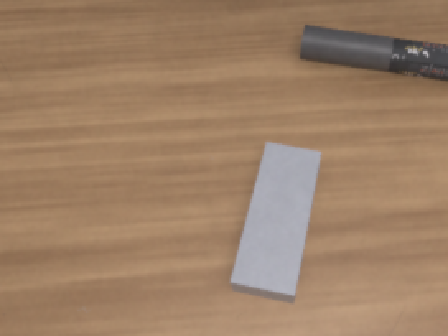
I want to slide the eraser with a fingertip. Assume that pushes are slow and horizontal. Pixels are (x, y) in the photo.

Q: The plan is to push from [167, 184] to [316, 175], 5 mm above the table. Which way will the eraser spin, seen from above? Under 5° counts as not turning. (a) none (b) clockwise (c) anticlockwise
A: b
